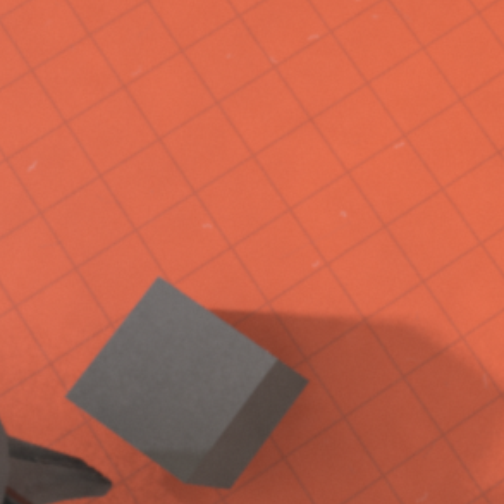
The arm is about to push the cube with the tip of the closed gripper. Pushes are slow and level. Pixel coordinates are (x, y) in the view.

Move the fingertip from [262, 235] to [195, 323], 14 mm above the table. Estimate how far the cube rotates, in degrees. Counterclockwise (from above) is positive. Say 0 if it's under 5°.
8

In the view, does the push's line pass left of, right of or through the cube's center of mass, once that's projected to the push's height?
Left of it
